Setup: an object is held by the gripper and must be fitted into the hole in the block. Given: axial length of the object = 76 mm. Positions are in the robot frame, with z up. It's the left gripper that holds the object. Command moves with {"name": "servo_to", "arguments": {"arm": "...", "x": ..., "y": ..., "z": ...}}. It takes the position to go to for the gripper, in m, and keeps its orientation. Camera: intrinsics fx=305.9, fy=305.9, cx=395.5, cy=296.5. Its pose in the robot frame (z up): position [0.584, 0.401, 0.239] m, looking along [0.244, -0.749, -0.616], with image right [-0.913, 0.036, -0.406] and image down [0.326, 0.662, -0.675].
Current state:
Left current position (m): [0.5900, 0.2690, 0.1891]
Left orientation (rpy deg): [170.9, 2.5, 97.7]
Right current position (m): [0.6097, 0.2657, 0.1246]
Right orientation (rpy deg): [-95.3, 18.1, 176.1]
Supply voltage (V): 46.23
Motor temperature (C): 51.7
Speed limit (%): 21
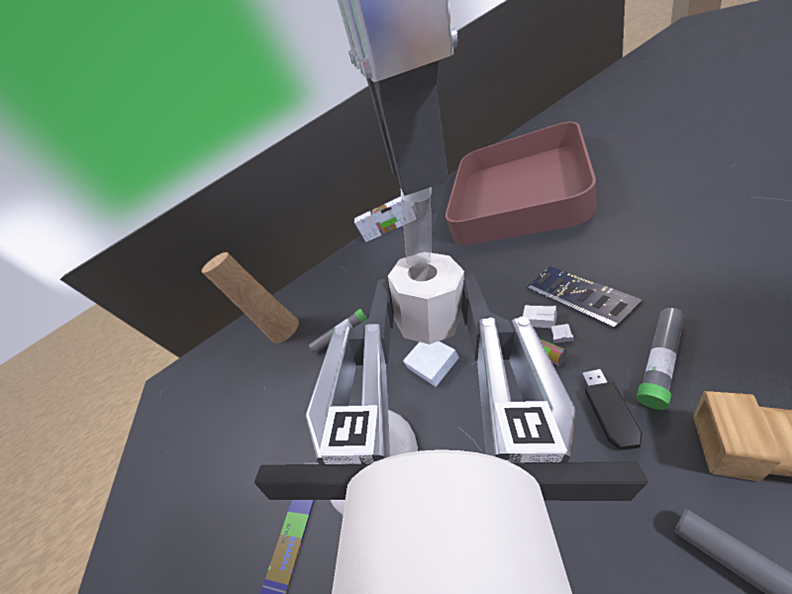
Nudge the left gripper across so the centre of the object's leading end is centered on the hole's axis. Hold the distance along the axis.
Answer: {"name": "servo_to", "arguments": {"arm": "left", "x": 0.5889, "y": 0.2766, "z": 0.1888}}

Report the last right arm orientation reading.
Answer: [-95.3, 18.1, 176.1]
